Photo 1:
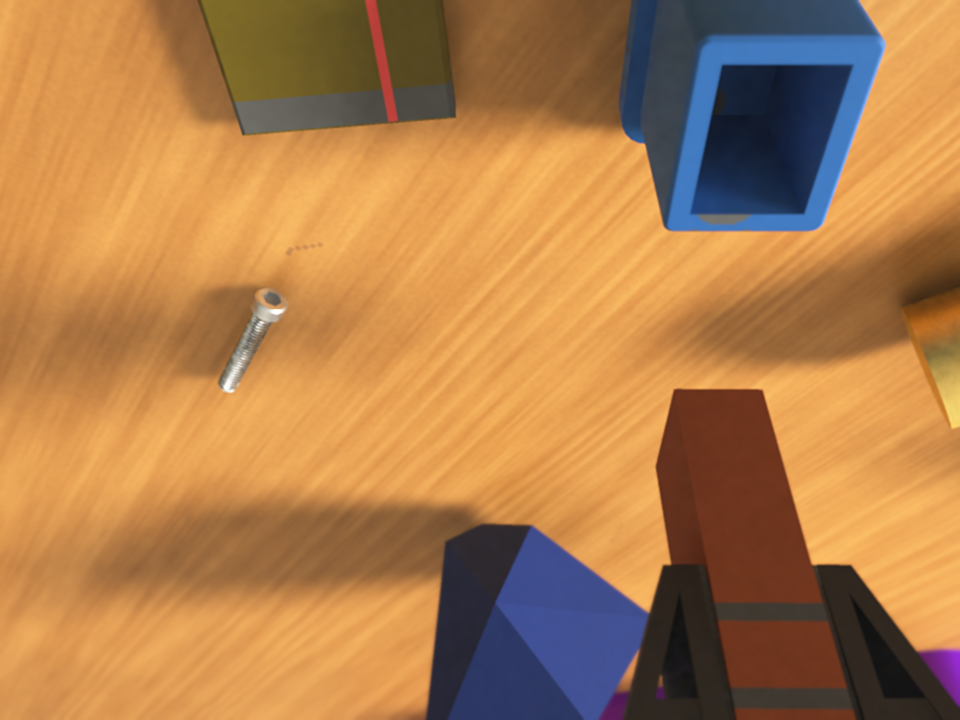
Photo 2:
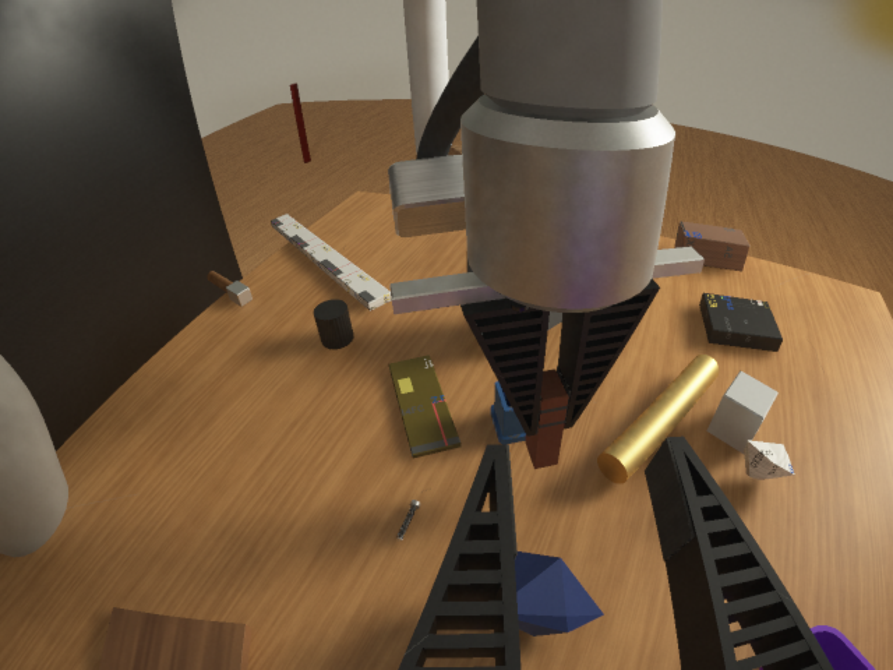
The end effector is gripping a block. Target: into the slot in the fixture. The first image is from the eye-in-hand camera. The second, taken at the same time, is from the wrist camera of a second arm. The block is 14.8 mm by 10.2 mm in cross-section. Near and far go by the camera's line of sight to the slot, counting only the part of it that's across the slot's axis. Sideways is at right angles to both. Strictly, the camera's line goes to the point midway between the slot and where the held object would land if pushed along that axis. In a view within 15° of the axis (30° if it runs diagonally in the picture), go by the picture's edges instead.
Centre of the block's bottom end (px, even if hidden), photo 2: (541,453)
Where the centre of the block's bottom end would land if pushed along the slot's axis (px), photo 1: (703,416)

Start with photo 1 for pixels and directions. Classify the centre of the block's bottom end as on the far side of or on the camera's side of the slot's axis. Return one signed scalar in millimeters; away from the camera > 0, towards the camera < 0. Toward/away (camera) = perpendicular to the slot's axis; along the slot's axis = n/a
36.4

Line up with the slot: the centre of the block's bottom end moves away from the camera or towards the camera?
Towards

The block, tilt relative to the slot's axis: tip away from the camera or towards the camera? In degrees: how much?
0°
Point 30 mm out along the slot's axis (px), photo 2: (517,346)
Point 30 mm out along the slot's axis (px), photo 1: (863,394)
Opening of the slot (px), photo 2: (514,393)

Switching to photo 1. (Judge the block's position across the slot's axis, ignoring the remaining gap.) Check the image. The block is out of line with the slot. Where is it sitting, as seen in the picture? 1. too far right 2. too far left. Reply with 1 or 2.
2

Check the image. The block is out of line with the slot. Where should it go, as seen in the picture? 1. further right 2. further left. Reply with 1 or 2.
1
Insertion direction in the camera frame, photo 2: [0.06, 0.77, 0.63]
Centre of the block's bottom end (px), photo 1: (705,427)
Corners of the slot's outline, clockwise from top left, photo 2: (499,383), (521,380), (530,403), (507,407)

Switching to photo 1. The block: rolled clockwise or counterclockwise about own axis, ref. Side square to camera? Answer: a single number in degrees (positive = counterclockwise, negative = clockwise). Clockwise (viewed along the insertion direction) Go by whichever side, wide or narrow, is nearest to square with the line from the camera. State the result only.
-18
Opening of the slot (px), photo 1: (765,144)
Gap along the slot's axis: 1.6 mm
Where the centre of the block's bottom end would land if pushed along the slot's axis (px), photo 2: (540,456)

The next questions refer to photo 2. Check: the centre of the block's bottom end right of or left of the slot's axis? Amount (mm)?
14.3 mm right

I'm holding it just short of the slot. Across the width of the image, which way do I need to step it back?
To the left.
